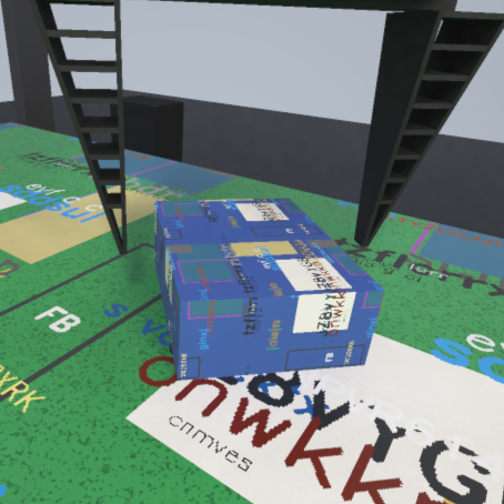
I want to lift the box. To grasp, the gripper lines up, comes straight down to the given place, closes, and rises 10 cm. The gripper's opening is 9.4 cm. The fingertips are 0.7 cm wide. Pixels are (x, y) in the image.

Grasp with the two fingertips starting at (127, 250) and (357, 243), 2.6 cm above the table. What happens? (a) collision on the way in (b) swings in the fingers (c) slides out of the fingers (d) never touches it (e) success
e
